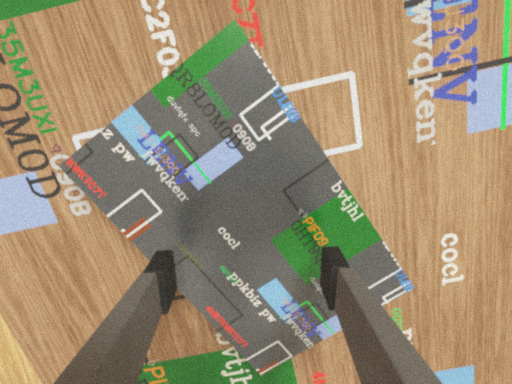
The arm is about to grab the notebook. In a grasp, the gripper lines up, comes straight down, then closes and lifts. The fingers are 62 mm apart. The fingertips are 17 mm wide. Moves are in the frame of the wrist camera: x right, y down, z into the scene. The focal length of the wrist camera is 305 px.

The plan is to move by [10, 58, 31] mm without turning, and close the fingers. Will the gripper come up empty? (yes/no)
yes
